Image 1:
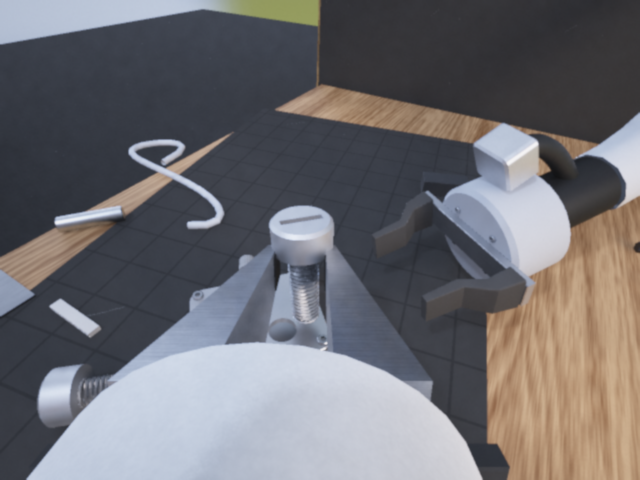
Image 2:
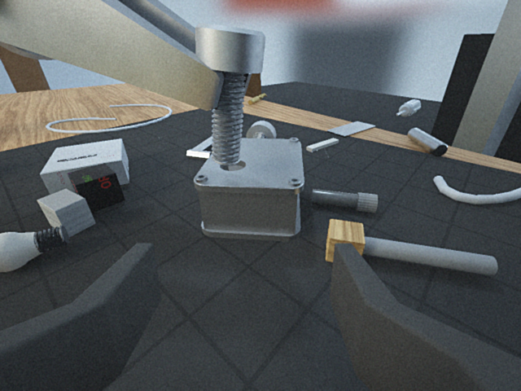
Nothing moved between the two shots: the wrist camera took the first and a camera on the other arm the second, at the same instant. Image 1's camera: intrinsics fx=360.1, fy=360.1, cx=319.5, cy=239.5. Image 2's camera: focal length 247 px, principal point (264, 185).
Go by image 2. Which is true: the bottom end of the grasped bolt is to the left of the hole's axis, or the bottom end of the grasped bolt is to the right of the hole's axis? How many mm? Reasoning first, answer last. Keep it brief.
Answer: Leading end at (226, 159), hole at (233, 165)
Gap along the axis ≈ 10.0 mm
Pushed straight in, it lands at (227, 175)
Its miss has a component of 6.4 px left
Scale that way ≈ 1.67 px/mm
Offset = 6.4 / 1.67 = 3.8 mm
Answer: 3.8 mm left

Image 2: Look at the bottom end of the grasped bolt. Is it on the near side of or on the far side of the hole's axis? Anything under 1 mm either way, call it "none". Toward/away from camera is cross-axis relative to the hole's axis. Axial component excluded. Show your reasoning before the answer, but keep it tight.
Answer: Image 2: leading end at (226, 159), hole at (233, 165)
Image 1: leading end at (305, 314), hole at (282, 329)
Let g be the gap along the axis, d the offset away from image 2's camera, and s the offset to the right in image 2
s ≈ -3.8 mm
In image 2 it looks 3.5 mm out along the axis: 0.91 g + 0.42 d + 0.01 s = 3.5
In image 1 it looks 13.7 mm across the axis (right is positive): -0.91 d - 0.4 s = 13.7
Solving: g = 10.1 mm, d = -13.4 mm
Answer: Near side

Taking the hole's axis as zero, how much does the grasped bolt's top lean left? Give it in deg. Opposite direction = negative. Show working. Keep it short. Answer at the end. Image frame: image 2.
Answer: Leading end at (226, 159)
50 mm back along its center line: (230, 60)
If it were straight, that would be at (216, 59)
The difference has a component of 13.8 px right
At about 2.2 px/mm, that's 13.8 / 2.2 = 6.3 mm
Its top leans asin(6.3 / 50) = 7° that way, so its leading end points left
Answer: -7

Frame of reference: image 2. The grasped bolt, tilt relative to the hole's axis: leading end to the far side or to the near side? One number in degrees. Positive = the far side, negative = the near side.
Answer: 2
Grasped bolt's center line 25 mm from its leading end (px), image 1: (304, 280)
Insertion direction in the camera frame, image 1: [-0.03, 0.76, 0.65]
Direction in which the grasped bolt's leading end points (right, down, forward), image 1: [0.01, 0.83, 0.55]
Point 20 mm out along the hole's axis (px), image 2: (230, 134)
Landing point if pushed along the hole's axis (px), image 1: (305, 324)

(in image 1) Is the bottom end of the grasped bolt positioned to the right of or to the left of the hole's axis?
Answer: Right

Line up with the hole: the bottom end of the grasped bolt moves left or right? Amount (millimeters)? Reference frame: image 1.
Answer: 13.6 mm left
